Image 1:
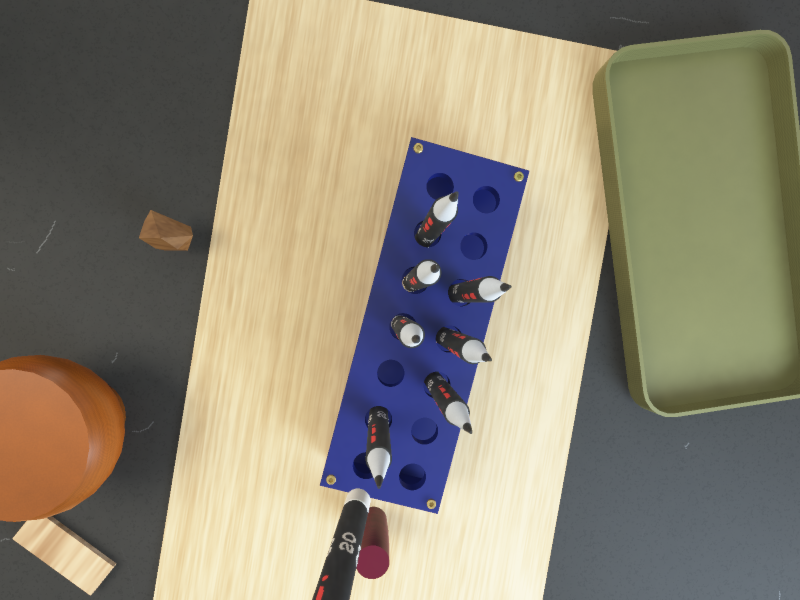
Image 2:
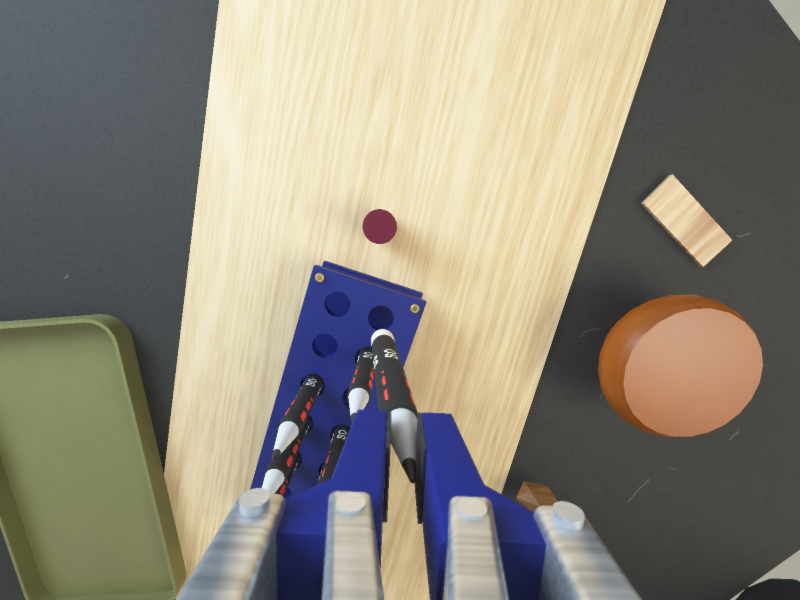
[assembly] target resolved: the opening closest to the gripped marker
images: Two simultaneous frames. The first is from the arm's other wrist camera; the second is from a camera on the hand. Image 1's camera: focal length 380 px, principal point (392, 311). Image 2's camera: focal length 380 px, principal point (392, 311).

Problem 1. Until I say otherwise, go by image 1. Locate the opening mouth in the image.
(366, 465)
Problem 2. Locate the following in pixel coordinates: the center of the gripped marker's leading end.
(358, 499)
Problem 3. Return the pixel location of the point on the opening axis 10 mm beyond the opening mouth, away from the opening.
(365, 473)
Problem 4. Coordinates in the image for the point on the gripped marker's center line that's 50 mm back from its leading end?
(336, 578)
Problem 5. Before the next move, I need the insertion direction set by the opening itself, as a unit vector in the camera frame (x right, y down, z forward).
[-0.04, -0.02, 1.00]
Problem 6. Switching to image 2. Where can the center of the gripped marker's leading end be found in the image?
(382, 339)
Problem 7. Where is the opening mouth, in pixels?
(380, 318)
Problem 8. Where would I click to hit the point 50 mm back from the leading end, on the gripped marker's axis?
(390, 377)
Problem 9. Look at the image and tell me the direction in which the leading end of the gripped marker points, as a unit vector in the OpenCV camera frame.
[-0.08, -0.21, 0.97]
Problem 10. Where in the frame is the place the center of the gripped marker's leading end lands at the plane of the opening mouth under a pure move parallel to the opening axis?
(384, 320)
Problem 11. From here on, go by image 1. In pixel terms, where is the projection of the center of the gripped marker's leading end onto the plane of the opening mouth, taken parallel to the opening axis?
(362, 463)
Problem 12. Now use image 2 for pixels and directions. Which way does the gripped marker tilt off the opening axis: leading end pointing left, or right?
left
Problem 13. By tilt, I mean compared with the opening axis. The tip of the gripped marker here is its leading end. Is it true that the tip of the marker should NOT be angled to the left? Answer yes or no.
yes
